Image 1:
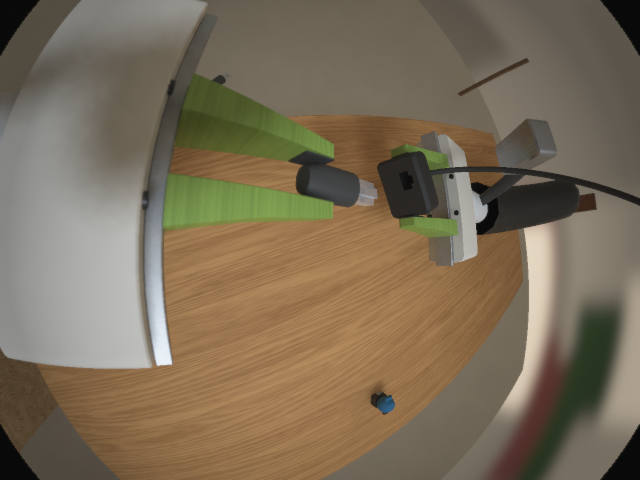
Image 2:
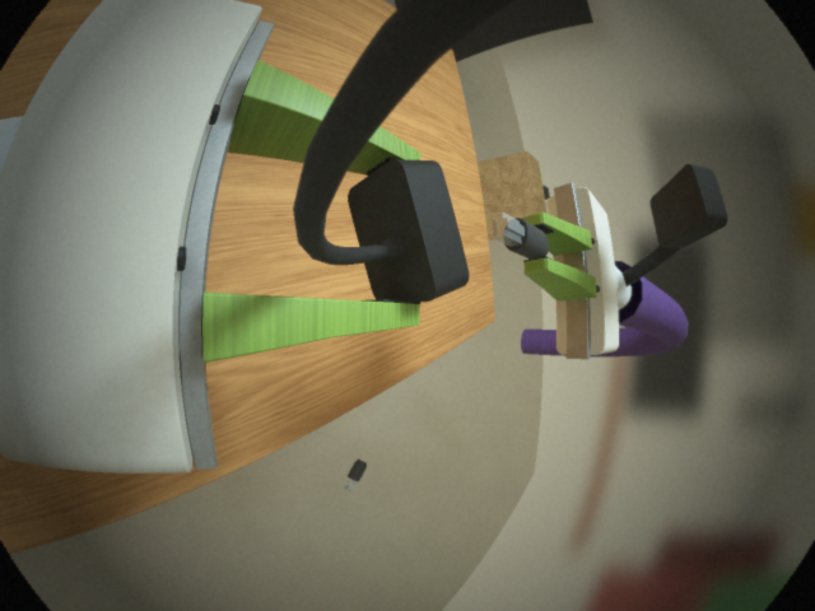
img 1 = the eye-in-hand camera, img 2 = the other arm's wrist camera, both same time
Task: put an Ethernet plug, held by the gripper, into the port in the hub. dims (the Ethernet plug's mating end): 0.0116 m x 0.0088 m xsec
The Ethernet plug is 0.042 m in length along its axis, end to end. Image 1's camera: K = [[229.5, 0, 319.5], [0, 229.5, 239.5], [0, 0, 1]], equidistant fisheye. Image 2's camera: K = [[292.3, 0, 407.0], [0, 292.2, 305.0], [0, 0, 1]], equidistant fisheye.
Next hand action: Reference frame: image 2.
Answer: Tilt the Ethernet plug's back end 23° up in the image, pivoting on its leading end. Roll it 4° counterclockwise, as seen from its back end. Move the Ethernet plug 1 mm toward the camera. Then push it straight in.
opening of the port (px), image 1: [405, 180]
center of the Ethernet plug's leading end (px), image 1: [369, 195]
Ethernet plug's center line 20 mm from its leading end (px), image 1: [342, 188]
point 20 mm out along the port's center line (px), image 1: [390, 186]
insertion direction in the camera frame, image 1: [0.73, -0.37, 0.57]
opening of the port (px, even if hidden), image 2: [437, 238]
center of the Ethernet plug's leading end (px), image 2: [497, 225]
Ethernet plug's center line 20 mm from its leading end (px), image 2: [520, 236]
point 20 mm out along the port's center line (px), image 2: [471, 230]
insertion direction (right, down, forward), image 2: [-0.74, 0.31, -0.59]
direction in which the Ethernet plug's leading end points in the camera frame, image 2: [-0.79, -0.09, -0.60]
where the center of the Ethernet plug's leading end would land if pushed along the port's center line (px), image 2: [436, 238]
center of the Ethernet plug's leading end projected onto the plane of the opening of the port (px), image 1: [404, 181]
